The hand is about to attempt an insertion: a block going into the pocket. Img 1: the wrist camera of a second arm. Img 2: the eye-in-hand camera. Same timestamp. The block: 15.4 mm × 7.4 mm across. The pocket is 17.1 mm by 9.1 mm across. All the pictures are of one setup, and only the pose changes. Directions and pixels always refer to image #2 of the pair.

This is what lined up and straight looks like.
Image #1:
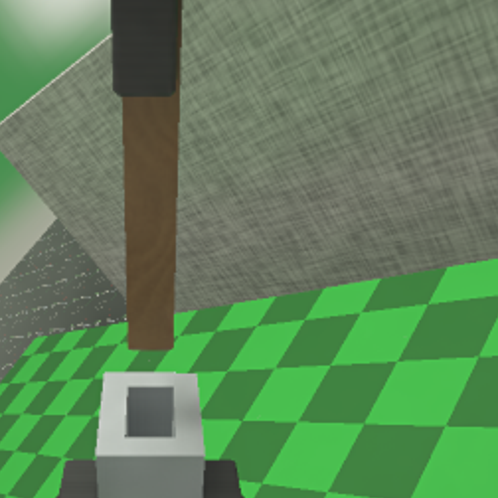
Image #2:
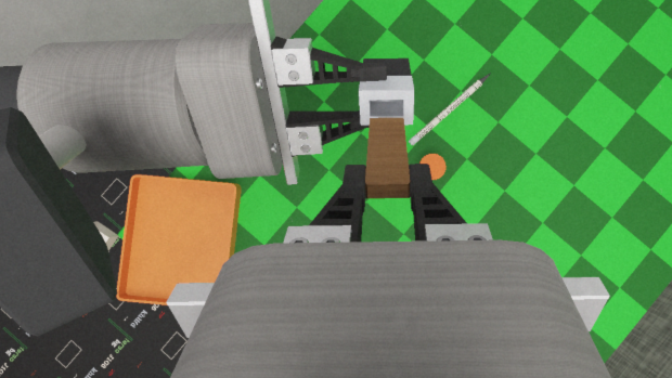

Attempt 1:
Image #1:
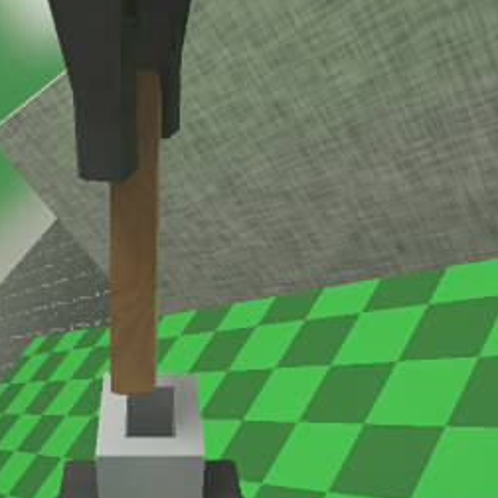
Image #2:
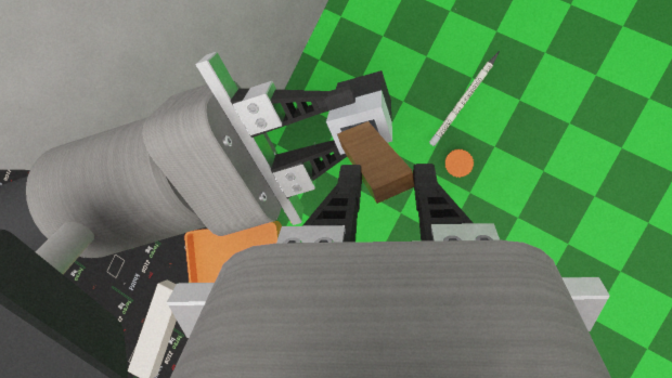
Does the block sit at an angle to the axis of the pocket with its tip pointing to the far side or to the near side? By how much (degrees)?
far side, 9°
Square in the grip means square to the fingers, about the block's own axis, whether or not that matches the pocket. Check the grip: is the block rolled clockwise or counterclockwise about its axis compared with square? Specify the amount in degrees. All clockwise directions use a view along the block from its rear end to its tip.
counterclockwise, 14°
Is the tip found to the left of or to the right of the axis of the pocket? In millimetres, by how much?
left, 2.5 mm
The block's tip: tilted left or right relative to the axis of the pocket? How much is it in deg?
left, 20°
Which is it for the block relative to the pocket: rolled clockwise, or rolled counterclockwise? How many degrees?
clockwise, 3°
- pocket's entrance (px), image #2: (360, 131)

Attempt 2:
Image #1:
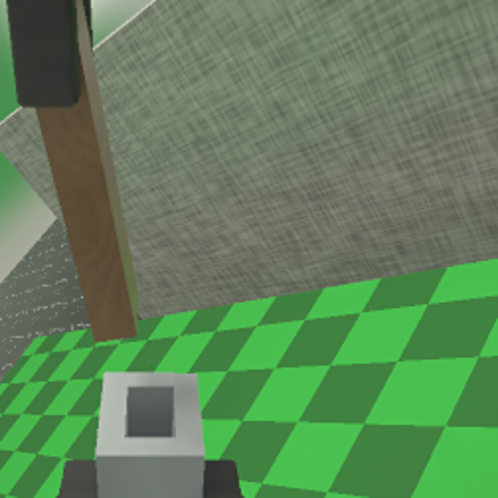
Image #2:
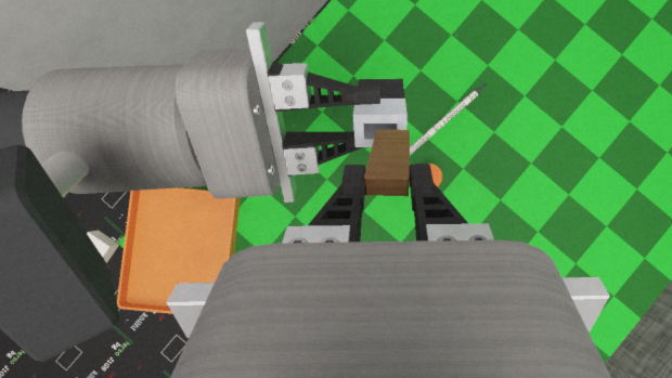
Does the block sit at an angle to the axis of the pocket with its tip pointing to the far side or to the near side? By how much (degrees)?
far side, 9°
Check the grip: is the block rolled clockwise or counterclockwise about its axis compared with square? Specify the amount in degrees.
0°
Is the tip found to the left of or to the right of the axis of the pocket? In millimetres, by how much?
right, 6.2 mm
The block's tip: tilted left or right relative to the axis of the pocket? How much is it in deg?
right, 4°
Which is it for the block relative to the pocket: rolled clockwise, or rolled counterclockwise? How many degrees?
0°
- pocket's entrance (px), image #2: (380, 131)

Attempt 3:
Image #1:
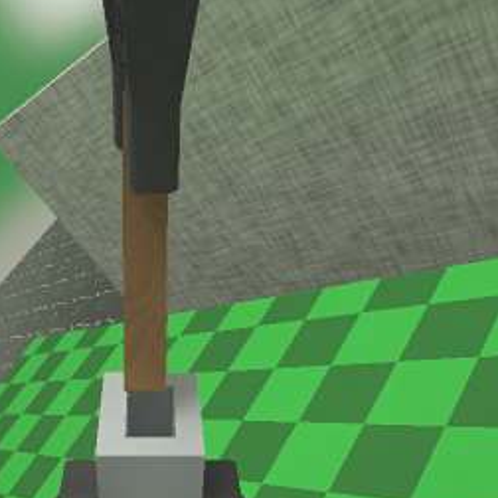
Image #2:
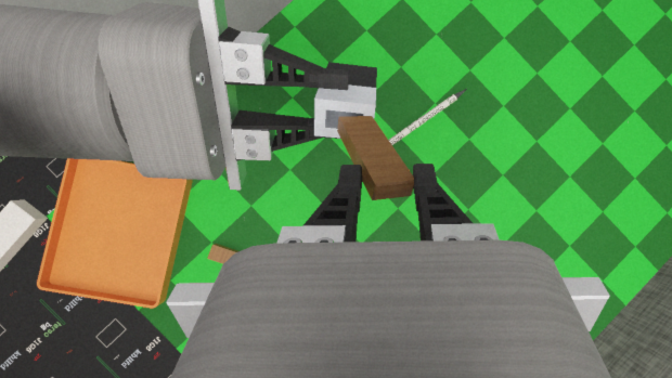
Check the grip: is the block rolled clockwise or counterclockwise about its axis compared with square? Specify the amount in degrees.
clockwise, 11°
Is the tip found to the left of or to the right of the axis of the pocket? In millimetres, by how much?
right, 4.6 mm
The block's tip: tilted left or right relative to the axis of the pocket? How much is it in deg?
left, 21°
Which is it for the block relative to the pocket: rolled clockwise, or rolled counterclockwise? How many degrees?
clockwise, 3°
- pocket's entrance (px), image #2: (344, 120)

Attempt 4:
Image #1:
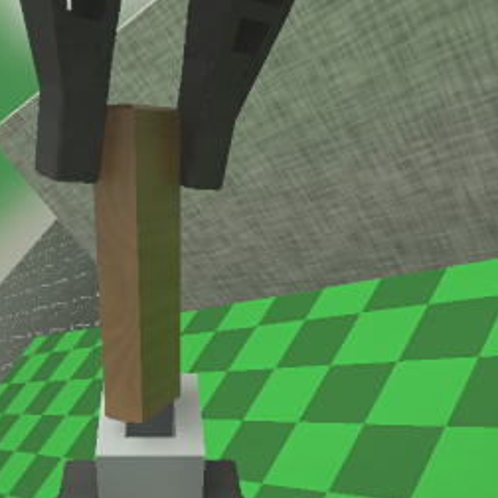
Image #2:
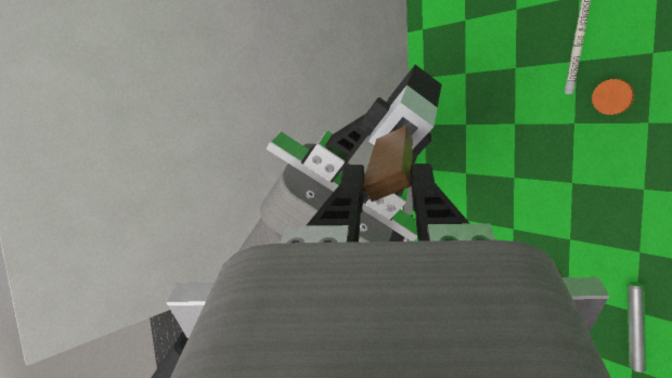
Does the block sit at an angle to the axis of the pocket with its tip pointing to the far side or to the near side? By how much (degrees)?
far side, 14°
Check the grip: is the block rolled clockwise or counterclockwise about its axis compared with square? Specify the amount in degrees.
counterclockwise, 26°
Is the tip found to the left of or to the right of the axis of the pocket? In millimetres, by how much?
left, 1.8 mm
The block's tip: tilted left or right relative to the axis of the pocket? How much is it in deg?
left, 3°
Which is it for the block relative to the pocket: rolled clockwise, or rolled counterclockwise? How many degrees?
clockwise, 28°
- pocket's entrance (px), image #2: (400, 134)
